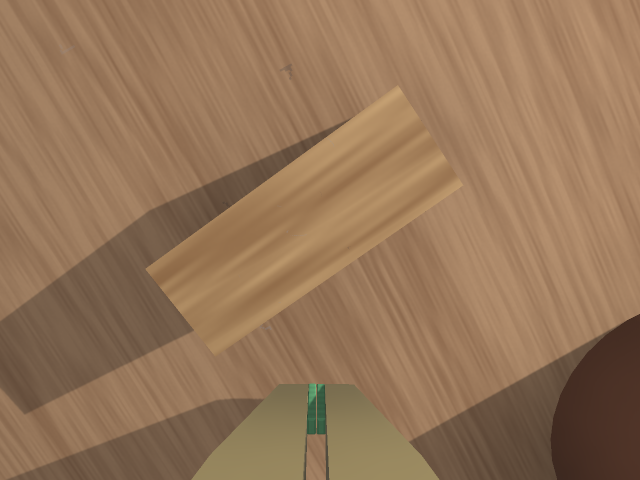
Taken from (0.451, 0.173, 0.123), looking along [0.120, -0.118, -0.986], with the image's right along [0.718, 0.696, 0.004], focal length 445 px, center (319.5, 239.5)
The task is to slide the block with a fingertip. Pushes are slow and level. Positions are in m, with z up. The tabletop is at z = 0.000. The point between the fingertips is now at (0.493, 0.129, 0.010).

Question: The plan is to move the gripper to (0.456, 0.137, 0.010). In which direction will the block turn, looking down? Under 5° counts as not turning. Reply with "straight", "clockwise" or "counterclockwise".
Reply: clockwise
